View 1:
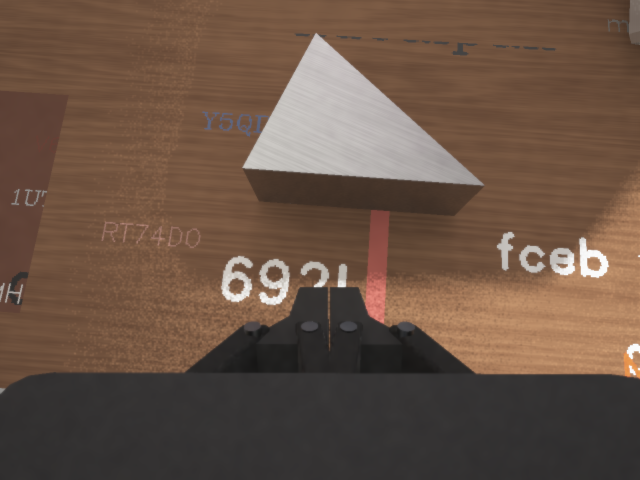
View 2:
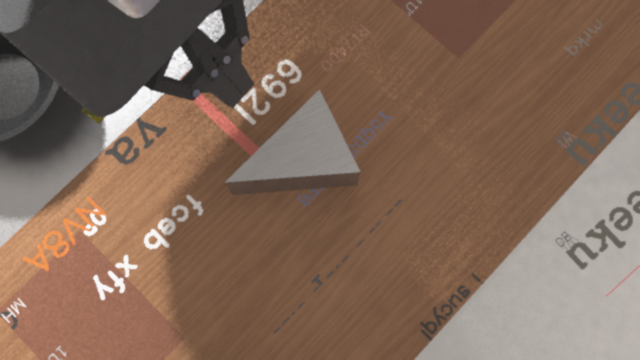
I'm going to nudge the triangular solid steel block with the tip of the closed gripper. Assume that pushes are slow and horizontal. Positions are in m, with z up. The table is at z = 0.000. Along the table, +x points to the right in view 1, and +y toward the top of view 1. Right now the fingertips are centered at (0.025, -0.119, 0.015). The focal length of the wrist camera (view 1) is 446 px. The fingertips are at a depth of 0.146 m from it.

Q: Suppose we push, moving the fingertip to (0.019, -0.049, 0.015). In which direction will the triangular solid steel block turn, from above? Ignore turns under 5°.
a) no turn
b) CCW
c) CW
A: c
